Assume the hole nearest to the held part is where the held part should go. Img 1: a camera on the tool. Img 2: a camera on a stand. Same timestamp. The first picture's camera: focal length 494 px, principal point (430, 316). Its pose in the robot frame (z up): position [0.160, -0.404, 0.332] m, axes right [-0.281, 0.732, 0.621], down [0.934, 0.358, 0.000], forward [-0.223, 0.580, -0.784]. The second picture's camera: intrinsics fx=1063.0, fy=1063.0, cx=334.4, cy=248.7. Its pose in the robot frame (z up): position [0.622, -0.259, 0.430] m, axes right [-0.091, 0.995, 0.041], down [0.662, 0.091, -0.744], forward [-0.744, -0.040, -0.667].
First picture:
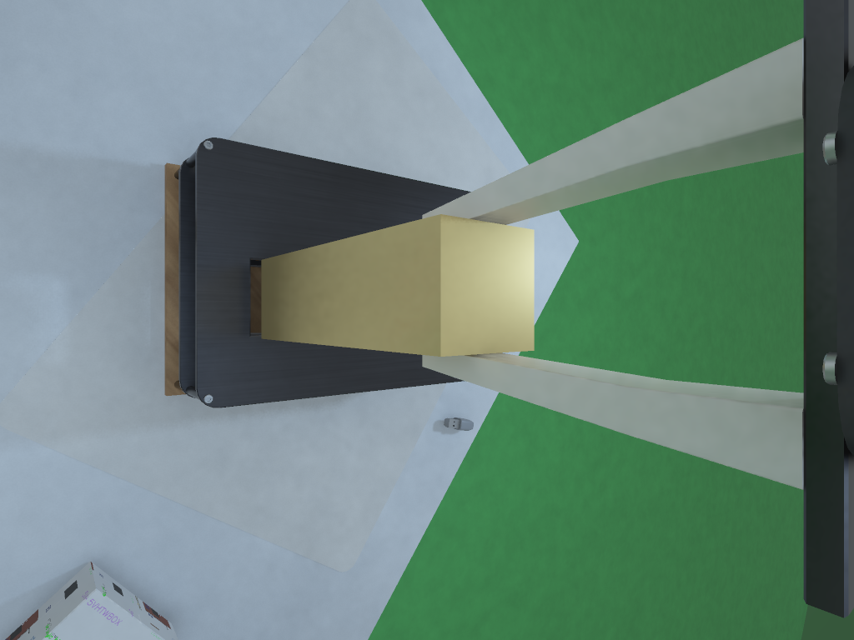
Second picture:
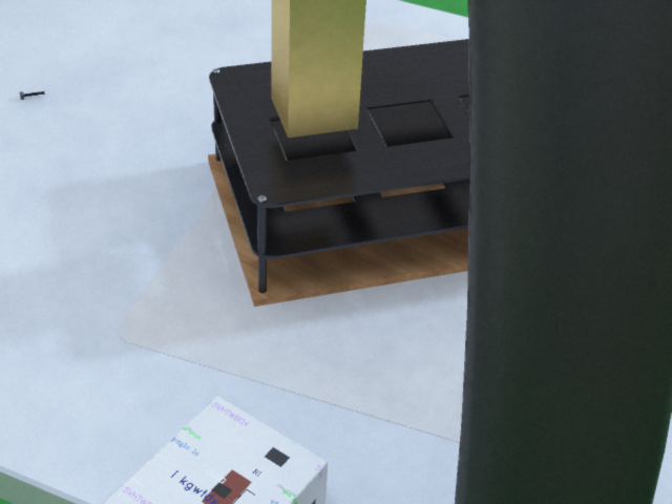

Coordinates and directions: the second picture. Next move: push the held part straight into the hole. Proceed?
No. Shift the held part 0.002 m farther from the camera. Then push it straight in.
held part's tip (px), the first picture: (298, 300)
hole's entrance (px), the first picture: (288, 298)
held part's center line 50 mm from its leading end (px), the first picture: (343, 297)
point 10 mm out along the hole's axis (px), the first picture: (295, 297)
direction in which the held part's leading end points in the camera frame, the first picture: [-0.62, 0.00, 0.78]
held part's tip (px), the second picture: (313, 112)
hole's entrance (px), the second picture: (313, 134)
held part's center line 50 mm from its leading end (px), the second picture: (316, 37)
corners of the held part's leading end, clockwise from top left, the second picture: (271, 97), (338, 89), (357, 128), (287, 137)
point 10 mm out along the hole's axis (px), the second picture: (313, 120)
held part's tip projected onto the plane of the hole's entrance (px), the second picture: (313, 135)
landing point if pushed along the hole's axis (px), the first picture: (287, 300)

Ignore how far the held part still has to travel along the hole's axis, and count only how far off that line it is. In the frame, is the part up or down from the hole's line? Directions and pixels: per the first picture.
It's down from the line in the frame.

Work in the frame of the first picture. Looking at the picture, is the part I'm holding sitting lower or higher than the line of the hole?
lower
